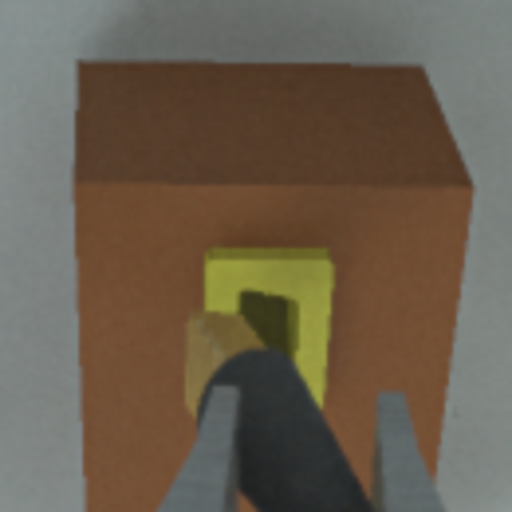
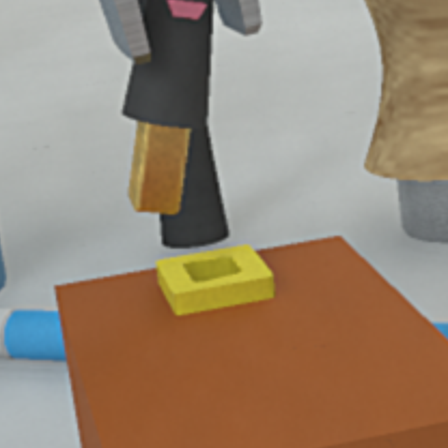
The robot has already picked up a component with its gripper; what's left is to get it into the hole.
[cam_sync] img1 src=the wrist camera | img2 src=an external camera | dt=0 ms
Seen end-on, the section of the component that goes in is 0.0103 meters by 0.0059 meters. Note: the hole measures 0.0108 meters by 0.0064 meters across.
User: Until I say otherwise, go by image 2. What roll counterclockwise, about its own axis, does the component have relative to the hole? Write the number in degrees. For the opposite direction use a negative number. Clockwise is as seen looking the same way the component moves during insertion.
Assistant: -2
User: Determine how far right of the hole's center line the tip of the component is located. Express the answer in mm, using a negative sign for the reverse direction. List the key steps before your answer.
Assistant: Tip at (153, 205), hole at (212, 267)
Gap along the axis ≈ 8.9 mm
Pushed straight in, it lands at (162, 270)
Its miss has a component of 49.7 px left
Scale that way ≈ 7.74 px/mm
Offset = 49.7 / 7.74 = 6.4 mm
So: -6.4
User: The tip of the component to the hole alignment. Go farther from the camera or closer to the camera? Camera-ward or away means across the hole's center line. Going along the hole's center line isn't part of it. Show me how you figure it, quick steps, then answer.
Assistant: Image 2: tip at (153, 205), hole at (212, 267)
Image 1: tip at (213, 354), hole at (266, 339)
Let g be the gap along the axis, d the offset away from image 2's camera, and s the offset to the right in image 2
s ≈ -6.4 mm
In image 2 it looks 9.1 mm out along the axis: 0.96 g + 0.27 d = 9.1
In image 1 it looks 0.5 mm out along the axis: 0.45 g - 0.85 d + 0.27 s = 0.5
Solving: g = 8.9 mm, d = 2.1 mm
So: closer
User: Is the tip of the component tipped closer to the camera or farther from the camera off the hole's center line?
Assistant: closer
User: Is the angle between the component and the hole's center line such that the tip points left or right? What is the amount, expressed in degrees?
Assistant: left, 16°
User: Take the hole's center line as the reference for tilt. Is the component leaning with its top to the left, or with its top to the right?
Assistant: Top to the right
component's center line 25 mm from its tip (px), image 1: (302, 483)
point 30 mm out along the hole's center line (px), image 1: (290, 491)
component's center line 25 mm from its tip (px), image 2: (178, 15)
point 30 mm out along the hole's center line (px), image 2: (180, 41)
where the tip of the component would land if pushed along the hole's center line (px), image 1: (209, 314)
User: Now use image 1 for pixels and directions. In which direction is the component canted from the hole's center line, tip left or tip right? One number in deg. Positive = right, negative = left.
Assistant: -15
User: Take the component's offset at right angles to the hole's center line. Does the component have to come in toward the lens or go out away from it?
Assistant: out
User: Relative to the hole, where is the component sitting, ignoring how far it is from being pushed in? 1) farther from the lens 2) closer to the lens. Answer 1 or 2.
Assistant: 2
